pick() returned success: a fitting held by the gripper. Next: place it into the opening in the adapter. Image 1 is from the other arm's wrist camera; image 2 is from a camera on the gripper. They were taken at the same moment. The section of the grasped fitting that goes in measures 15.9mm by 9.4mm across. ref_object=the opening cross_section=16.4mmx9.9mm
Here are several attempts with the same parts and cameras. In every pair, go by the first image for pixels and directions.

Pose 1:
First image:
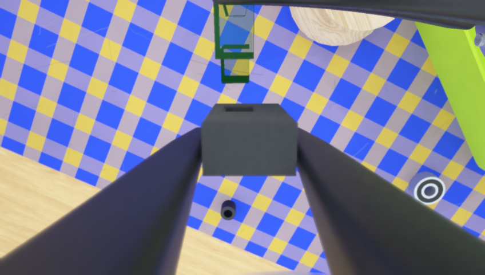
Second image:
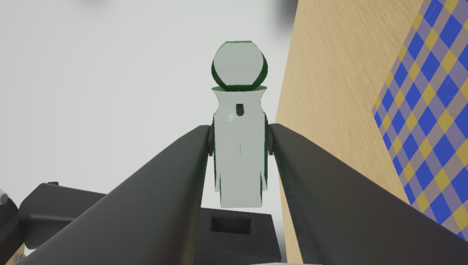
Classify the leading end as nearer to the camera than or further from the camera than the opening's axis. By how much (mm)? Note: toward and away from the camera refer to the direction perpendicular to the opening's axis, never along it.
Further, 2.1 mm
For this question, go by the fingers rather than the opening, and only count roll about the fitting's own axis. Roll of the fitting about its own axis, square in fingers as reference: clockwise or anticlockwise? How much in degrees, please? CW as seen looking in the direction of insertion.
0.0°
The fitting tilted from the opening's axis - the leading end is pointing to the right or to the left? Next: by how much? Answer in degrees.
Right, 0.7°
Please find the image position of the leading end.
[236, 79]
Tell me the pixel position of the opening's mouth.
[239, 108]
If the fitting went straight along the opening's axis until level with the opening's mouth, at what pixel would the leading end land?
[236, 107]

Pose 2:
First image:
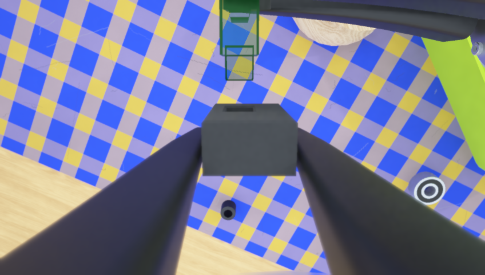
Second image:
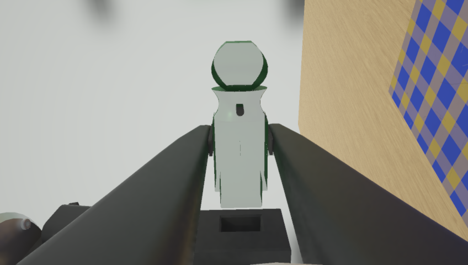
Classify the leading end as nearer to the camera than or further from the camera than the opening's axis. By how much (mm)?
0.0 mm
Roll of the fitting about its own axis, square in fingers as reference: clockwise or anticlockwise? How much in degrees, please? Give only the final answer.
0.0°
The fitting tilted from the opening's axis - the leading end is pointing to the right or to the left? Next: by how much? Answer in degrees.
0.0°
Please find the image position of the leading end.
[239, 79]
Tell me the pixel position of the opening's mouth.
[239, 108]
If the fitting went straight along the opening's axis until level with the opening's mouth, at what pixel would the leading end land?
[239, 108]

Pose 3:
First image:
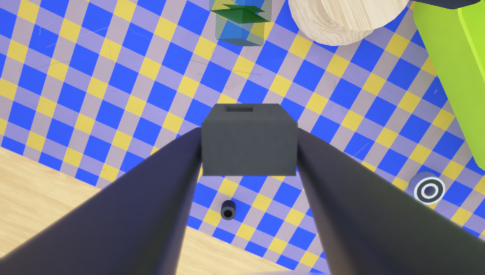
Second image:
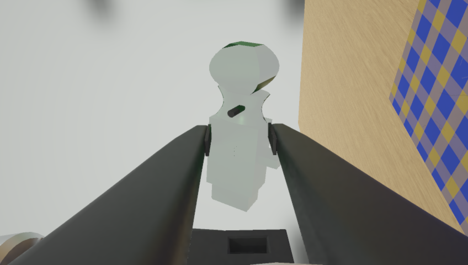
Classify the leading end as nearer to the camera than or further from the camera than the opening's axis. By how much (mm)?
Nearer, 5.6 mm
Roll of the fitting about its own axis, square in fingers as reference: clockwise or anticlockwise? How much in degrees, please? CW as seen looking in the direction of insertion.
Clockwise, 28.5°
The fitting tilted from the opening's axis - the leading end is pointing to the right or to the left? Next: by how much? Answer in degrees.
Left, 3.1°
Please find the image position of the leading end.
[240, 42]
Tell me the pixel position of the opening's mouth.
[239, 108]
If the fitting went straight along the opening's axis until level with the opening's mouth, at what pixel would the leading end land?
[240, 110]

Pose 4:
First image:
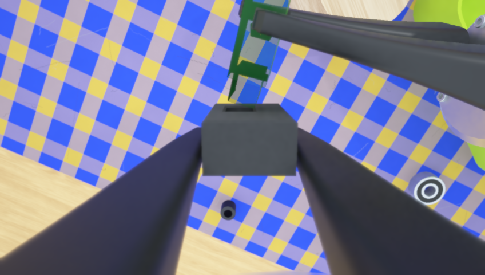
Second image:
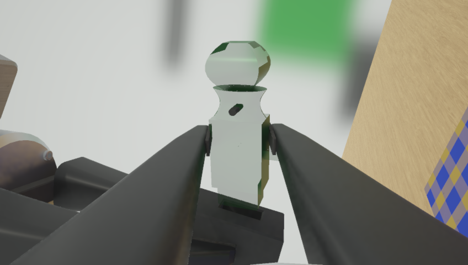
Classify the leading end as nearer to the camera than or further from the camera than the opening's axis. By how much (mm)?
Nearer, 1.0 mm
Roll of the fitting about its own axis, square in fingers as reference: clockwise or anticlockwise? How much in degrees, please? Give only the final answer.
Clockwise, 19.0°
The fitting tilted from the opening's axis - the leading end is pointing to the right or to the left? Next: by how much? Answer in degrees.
Left, 13.6°
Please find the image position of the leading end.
[244, 98]
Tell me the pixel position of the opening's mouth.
[239, 108]
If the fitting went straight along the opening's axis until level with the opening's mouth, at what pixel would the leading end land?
[244, 108]

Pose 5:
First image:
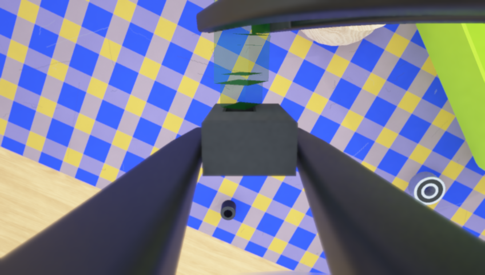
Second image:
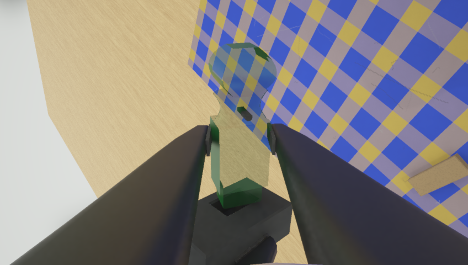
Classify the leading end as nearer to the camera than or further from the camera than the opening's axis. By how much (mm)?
Further, 1.5 mm
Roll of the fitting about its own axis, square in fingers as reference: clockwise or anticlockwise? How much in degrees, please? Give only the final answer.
Anticlockwise, 18.1°
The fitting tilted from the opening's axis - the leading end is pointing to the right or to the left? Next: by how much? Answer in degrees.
Left, 1.0°
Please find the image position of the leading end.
[242, 105]
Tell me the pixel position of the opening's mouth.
[239, 108]
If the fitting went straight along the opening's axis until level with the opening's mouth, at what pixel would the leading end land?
[242, 107]

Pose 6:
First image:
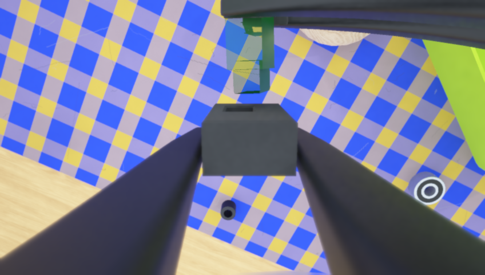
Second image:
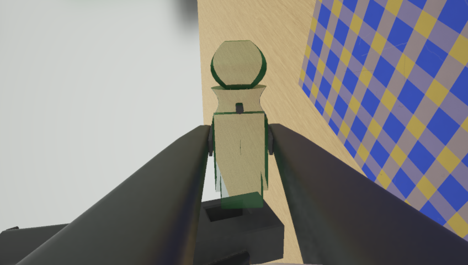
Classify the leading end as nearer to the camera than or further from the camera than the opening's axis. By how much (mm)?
Further, 4.6 mm
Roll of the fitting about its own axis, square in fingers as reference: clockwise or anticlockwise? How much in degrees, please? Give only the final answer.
Anticlockwise, 0.2°
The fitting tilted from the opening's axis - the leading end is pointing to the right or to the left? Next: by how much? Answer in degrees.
Right, 2.1°
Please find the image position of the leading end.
[252, 92]
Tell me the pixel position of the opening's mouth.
[239, 108]
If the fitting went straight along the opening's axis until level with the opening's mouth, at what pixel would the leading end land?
[252, 106]
